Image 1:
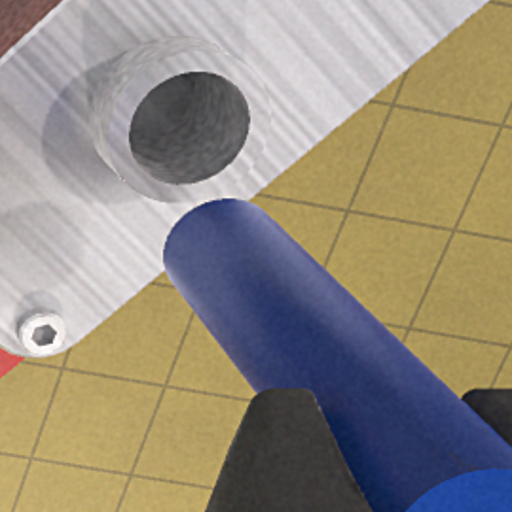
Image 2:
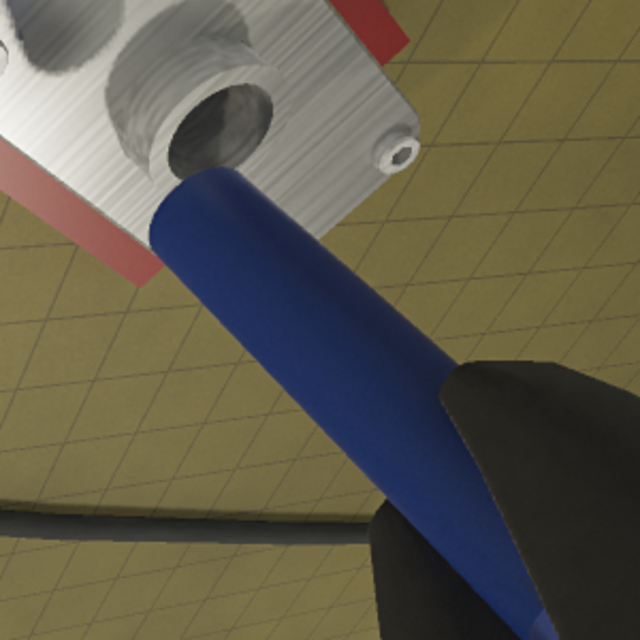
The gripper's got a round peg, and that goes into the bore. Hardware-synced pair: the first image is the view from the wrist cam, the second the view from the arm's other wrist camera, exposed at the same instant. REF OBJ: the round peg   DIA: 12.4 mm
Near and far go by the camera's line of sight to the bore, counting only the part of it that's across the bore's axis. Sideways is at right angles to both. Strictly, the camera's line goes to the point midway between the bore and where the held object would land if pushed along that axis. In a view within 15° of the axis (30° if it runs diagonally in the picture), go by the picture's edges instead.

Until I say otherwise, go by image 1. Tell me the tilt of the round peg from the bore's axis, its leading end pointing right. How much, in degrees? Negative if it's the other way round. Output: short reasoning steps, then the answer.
Leading end at [220, 250]
30 mm back along its center line: [343, 388]
If it were straight, that would be at [360, 388]
The difference has a component of 16.4 px left
At about 11.38 px/mm, that's 16.4 / 11.38 = 1.4 mm
Its rear end leans asin(1.4 / 30) = 3° that way, so its leading end points right
So: 3

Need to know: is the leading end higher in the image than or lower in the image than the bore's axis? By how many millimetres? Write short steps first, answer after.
Leading end at [220, 250], bore at [189, 129]
Gap along the axis ≈ 11.3 mm
Pushed straight in, it lands at [181, 211]
Its miss has a component of 83.7 px down in the image
Scale that way ≈ 8.11 px/mm
Offset = 83.7 / 8.11 = 10.3 mm
So: lower, 10.3 mm

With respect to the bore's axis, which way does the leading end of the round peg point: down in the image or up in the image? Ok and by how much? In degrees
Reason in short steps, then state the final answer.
Leading end at [220, 250]
30 mm back along its center line: [343, 388]
If it were straight, that would be at [360, 388]
The difference has a component of 0.2 px down in the image
At about 10.17 px/mm, that's 0.2 / 10.17 = 0.0 mm
Its rear end leans asin(0.0 / 30) = 0° that way
So: 0°
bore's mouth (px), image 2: [220, 134]
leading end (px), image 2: [199, 215]
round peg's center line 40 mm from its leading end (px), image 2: [480, 486]
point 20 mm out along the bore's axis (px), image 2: [333, 241]
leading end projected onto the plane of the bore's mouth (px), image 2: [142, 155]
